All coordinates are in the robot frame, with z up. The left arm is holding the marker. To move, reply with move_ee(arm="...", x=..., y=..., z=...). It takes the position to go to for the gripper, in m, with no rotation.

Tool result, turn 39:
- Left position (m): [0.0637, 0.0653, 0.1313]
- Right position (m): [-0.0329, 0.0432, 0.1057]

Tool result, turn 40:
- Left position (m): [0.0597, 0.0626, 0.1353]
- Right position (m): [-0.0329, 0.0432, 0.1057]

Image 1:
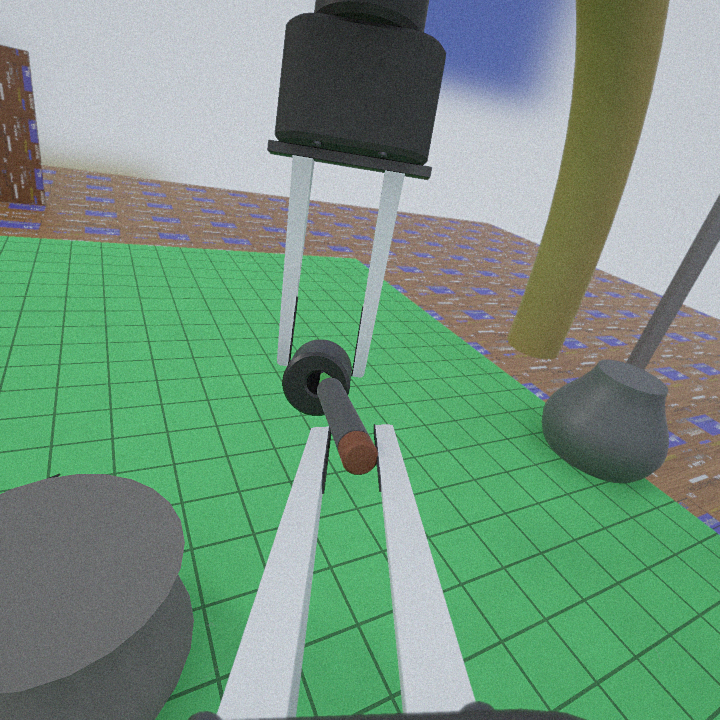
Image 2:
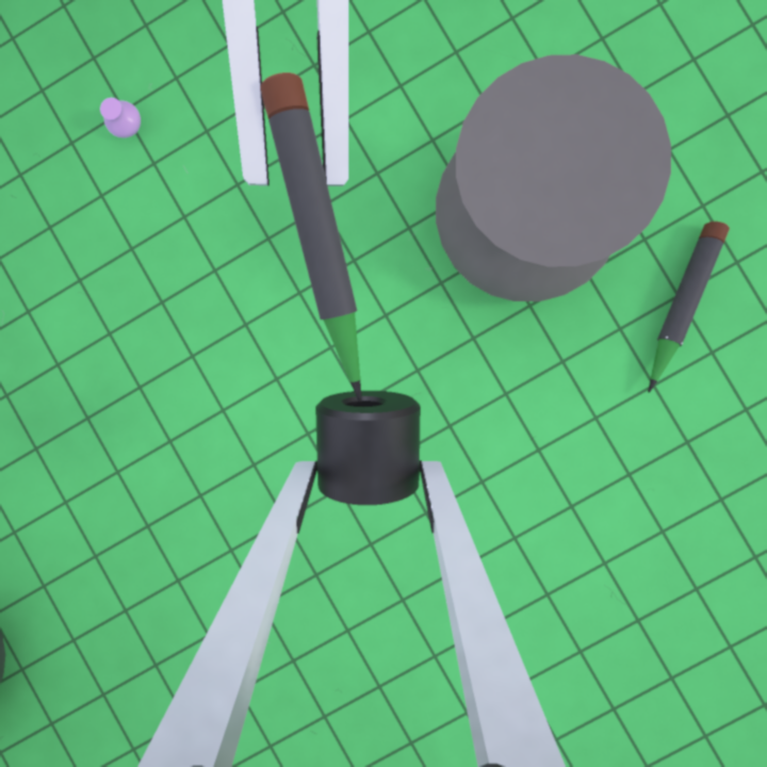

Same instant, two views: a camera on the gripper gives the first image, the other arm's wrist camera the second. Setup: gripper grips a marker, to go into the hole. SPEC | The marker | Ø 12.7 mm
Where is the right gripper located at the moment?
[-0.0329, 0.0432, 0.1057]
